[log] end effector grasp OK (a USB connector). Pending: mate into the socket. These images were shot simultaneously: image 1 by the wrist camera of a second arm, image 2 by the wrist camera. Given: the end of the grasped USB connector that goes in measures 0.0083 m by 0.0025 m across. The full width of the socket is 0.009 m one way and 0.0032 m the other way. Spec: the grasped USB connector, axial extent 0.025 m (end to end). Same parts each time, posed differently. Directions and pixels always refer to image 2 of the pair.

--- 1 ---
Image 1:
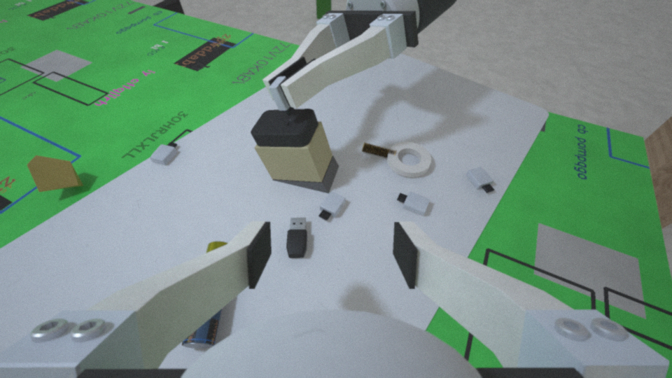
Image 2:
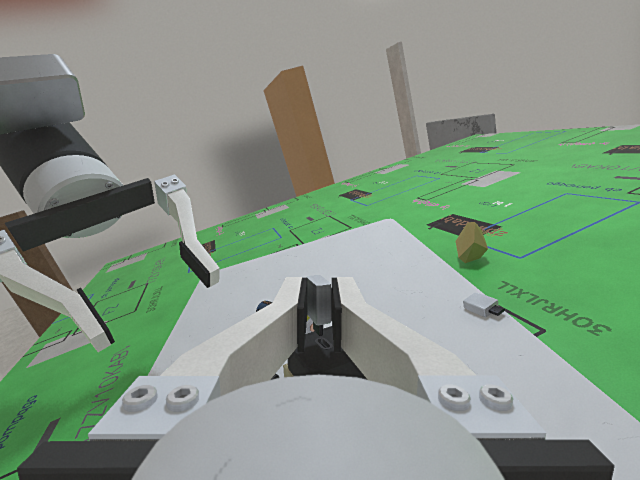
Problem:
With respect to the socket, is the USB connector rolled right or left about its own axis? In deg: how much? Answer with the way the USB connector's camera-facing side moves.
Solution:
Left, 6°
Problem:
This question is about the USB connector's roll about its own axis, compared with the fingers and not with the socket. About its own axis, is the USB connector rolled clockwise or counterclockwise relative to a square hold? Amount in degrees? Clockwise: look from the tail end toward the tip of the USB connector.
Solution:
Counterclockwise, 22°
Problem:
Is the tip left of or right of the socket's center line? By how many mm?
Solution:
Left, 2 mm

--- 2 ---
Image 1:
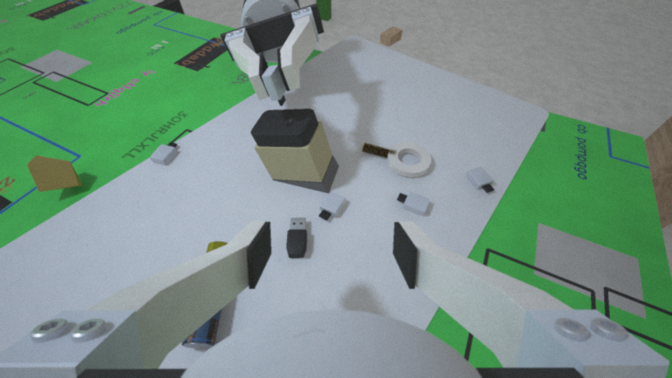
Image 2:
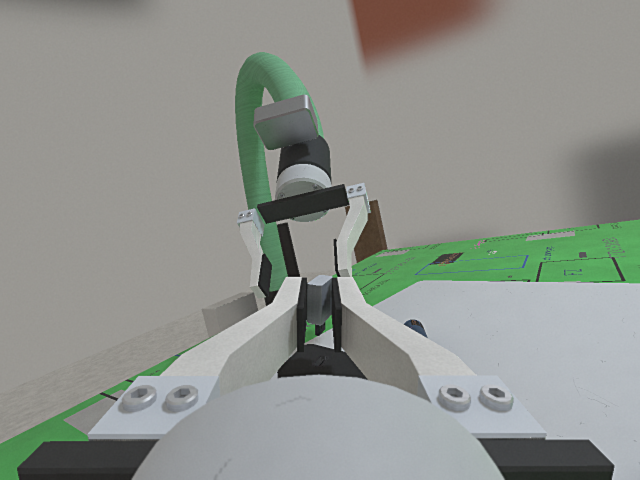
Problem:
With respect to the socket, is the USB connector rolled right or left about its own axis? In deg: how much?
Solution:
Right, 3°
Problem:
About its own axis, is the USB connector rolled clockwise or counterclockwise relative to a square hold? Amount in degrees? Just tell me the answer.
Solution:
Clockwise, 23°
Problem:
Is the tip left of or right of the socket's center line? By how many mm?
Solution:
0 mm
